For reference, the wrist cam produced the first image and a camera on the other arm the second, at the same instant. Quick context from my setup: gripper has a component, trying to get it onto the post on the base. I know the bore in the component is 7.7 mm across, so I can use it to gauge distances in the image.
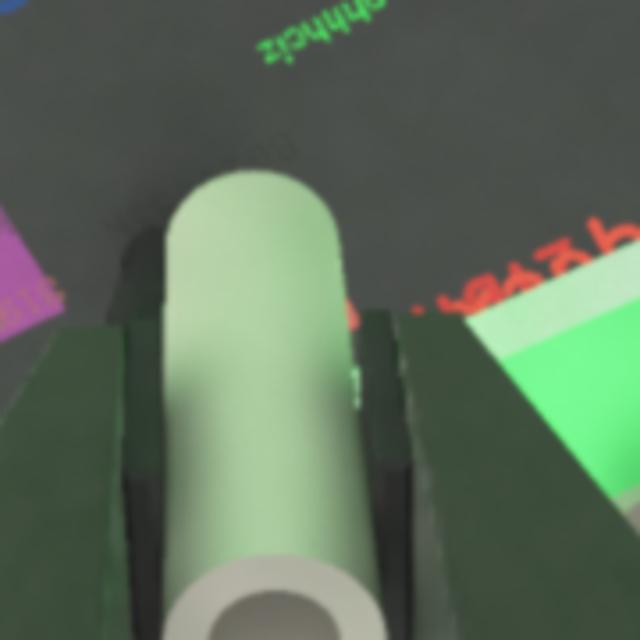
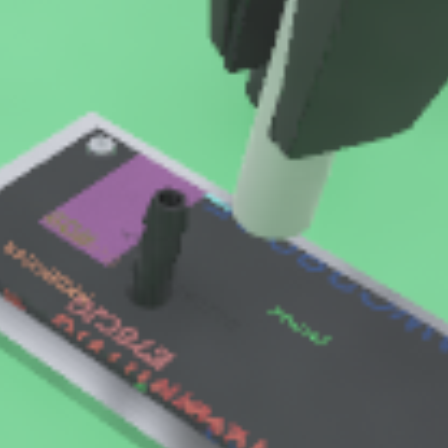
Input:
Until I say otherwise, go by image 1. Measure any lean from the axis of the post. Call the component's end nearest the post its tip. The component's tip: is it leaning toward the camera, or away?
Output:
toward
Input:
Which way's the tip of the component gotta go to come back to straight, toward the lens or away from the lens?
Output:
Away
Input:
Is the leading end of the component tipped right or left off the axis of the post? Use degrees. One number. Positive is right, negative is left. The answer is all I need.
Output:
-6
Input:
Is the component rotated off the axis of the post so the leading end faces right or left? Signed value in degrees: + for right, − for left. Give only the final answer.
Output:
-6
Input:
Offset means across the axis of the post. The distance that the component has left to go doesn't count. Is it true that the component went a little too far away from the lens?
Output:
No
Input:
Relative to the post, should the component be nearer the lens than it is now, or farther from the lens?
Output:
Farther
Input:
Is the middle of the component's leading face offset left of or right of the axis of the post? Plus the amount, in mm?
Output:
right, 6.7 mm
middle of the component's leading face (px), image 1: (252, 246)
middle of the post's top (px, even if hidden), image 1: (137, 377)
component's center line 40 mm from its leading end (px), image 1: (270, 569)
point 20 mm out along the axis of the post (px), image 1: (107, 512)
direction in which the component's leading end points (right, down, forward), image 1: [0.01, -0.52, 0.86]
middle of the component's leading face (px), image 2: (272, 210)
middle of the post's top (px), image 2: (170, 199)
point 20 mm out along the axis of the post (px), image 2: (196, 90)
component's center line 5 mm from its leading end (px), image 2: (279, 187)
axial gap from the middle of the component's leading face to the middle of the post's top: 2.5 mm
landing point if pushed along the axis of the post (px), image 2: (268, 223)
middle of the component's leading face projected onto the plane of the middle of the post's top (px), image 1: (254, 231)
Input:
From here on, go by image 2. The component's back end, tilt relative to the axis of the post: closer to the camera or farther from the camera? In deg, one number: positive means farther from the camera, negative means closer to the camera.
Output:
-6
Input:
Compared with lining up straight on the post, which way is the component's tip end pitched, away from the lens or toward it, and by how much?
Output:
Away from the lens, 6°
